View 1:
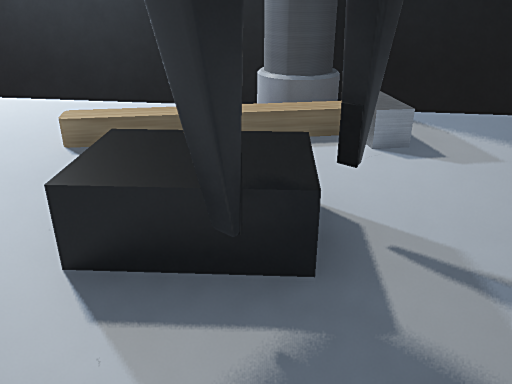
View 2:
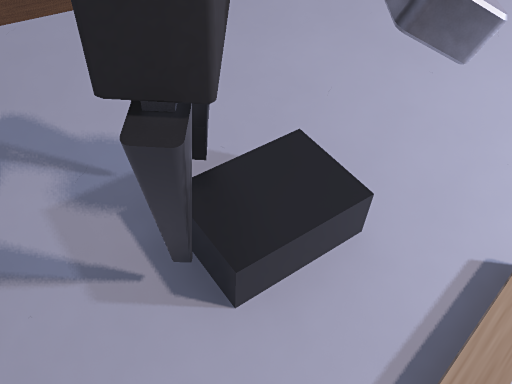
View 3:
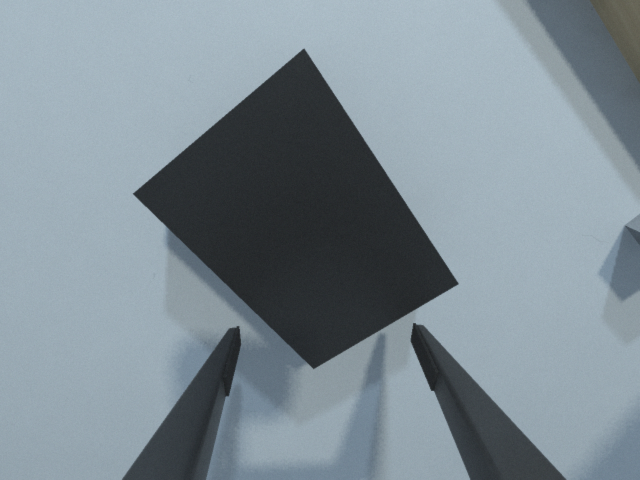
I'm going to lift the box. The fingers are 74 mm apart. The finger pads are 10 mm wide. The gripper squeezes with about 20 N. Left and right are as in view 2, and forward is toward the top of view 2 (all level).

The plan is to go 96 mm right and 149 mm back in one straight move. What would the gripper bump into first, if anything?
The box
